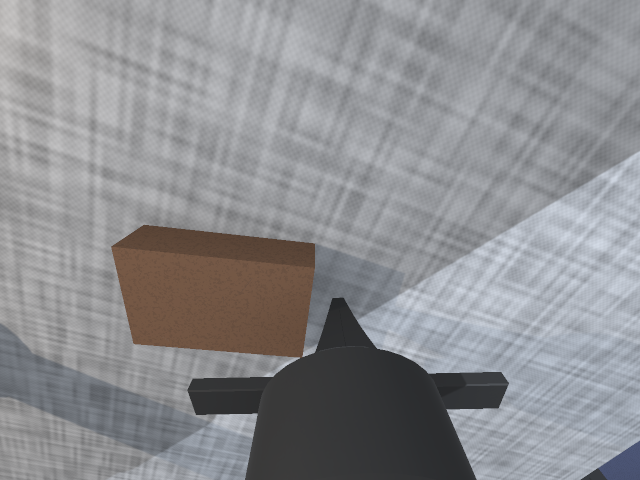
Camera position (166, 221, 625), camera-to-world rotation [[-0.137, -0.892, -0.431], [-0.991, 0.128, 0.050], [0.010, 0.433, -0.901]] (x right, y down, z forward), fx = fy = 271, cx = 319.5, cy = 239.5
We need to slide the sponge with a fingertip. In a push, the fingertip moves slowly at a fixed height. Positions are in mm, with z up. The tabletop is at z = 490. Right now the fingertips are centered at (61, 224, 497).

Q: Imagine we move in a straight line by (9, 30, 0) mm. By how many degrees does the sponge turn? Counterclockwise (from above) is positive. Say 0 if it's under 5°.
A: 0
